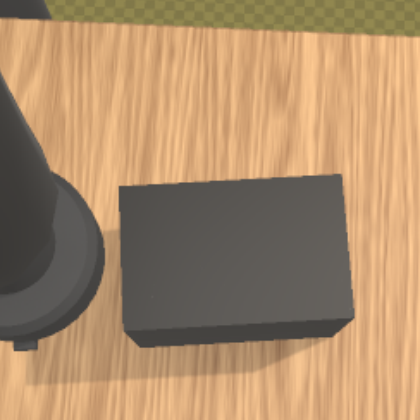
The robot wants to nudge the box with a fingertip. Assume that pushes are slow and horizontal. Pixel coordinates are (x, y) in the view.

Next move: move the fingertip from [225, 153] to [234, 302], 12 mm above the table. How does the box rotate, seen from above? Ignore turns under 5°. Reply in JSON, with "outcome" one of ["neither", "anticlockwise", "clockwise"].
{"outcome": "neither"}
